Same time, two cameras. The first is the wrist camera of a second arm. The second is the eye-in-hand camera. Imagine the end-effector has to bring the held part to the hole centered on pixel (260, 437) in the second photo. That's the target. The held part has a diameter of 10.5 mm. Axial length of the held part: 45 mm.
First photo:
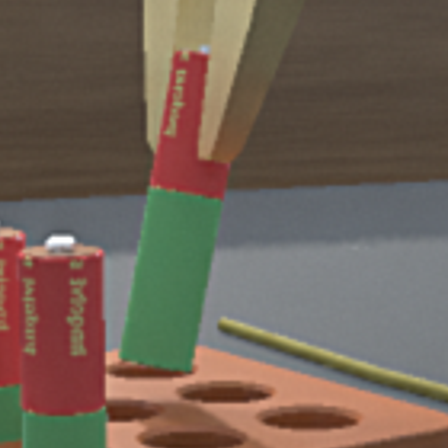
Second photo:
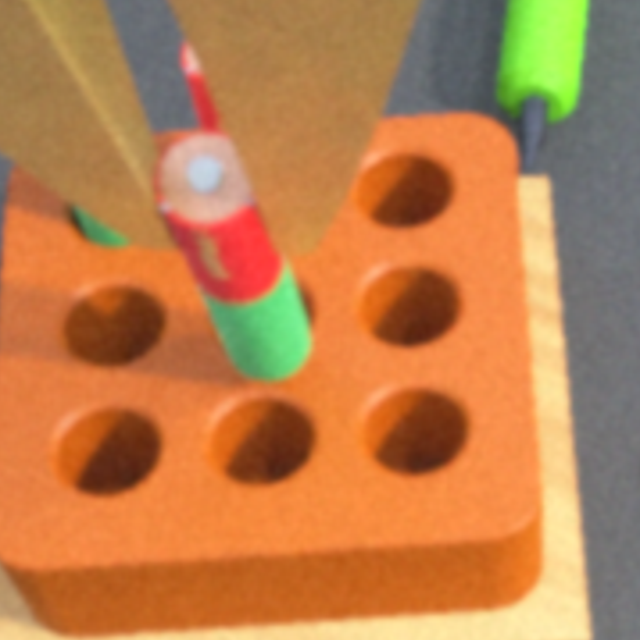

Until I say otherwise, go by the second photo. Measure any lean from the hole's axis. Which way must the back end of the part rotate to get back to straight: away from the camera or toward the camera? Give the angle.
Away from the camera, 14°

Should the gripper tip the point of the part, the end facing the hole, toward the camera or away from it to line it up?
Toward the camera

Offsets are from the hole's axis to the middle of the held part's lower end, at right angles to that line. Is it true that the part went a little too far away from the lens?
Yes

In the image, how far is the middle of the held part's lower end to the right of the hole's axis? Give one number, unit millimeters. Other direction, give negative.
4.2

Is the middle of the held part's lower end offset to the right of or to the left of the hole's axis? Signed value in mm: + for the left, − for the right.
-4.2

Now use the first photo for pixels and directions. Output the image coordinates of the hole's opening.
x=225, y=392

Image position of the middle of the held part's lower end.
x=154, y=366

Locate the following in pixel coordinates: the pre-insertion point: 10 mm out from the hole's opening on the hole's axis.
x=225, y=322

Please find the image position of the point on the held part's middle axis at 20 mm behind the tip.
x=180, y=226

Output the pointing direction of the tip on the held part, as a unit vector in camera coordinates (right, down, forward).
[-0.18, 0.98, 0.02]

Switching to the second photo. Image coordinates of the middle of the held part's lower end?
x=268, y=342

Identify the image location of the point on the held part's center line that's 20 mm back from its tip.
x=243, y=277

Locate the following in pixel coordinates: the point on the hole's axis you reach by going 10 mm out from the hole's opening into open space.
x=247, y=392

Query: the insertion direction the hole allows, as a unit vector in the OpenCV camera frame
[0.01, 0.41, 0.91]

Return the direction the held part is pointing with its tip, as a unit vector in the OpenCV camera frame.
[-0.02, 0.18, 0.98]

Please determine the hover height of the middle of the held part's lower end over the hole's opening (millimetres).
4.8 mm

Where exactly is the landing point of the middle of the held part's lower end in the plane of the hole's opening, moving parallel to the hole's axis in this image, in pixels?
x=274, y=364

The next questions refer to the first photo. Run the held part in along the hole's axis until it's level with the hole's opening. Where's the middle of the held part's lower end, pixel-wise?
x=155, y=399
